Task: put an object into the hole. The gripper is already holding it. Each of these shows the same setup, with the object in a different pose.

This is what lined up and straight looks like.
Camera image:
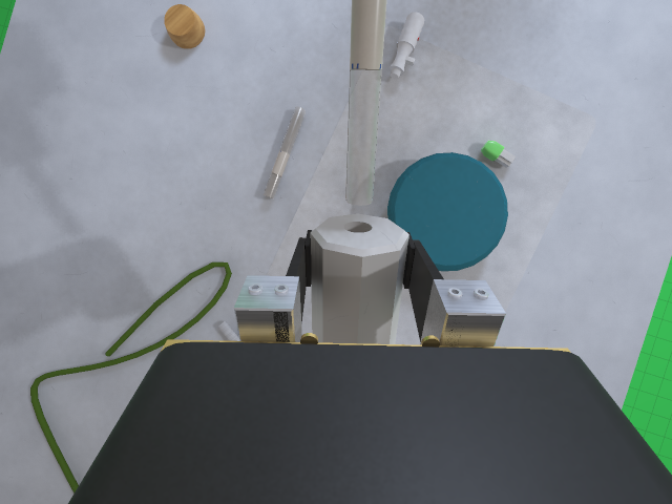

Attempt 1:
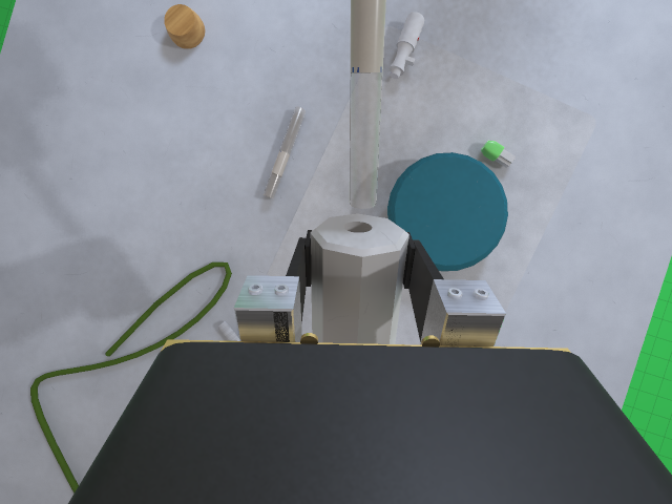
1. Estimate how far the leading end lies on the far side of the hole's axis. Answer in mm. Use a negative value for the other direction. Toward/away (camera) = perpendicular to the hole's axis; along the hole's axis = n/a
-1.0
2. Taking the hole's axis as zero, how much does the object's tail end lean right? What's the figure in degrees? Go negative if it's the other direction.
-2
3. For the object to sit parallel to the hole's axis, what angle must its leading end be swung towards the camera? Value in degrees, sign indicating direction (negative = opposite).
1

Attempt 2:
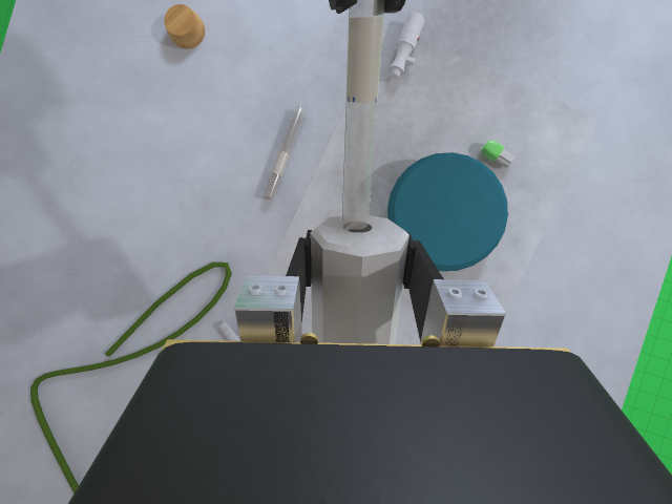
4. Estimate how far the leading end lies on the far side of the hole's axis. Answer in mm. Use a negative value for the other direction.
-1.0
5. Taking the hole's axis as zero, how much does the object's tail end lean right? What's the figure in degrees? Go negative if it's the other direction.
0
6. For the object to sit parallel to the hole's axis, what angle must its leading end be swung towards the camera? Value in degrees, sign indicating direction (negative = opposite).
2
